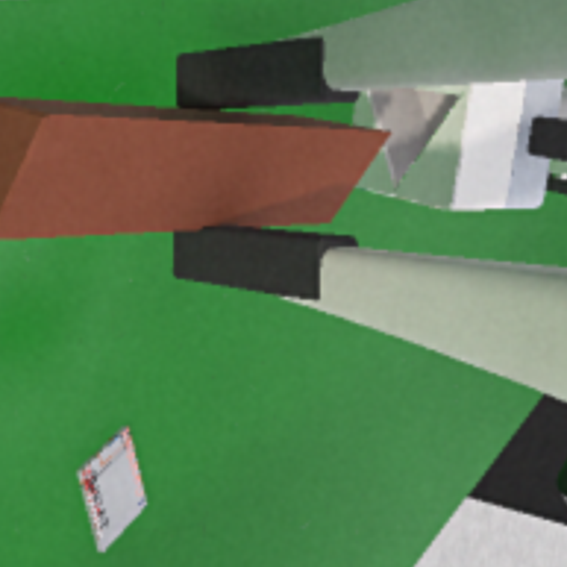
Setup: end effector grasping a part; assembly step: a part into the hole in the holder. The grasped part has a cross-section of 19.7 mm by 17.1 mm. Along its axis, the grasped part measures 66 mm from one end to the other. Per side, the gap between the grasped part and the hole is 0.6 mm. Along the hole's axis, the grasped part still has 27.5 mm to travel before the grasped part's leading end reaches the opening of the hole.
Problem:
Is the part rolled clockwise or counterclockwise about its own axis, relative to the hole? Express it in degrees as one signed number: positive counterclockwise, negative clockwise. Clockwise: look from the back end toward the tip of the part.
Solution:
+0.4
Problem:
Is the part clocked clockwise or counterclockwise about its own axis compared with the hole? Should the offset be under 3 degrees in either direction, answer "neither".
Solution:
neither
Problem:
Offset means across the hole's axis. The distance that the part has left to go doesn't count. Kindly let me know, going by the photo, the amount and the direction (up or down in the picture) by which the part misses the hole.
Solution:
Down, 7.1 mm
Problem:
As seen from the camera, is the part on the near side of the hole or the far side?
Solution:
near
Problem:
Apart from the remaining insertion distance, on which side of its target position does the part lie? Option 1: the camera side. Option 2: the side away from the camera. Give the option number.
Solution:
1
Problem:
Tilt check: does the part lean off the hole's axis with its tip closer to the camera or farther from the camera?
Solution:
farther
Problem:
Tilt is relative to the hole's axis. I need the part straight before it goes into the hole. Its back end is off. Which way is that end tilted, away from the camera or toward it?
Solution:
Toward the camera.
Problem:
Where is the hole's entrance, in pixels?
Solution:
(405, 120)
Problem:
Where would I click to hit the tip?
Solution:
(341, 156)
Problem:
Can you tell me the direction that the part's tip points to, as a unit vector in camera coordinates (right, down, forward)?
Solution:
[0.76, 0.02, 0.65]
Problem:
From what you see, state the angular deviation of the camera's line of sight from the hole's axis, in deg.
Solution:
36.9
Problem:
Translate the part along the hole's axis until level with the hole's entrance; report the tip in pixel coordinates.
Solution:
(438, 159)
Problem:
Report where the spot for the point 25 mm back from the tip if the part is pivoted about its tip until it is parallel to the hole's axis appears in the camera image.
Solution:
(231, 153)
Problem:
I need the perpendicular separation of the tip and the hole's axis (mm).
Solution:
10.7
